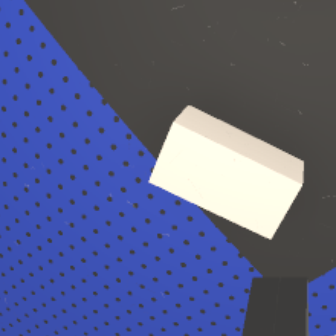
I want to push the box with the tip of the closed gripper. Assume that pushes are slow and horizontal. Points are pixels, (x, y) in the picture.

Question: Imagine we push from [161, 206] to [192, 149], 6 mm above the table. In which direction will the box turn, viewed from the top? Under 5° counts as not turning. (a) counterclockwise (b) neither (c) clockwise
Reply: c

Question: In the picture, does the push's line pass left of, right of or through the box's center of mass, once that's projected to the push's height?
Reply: Left of it

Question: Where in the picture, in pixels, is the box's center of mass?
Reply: [228, 171]

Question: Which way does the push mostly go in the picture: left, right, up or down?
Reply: up
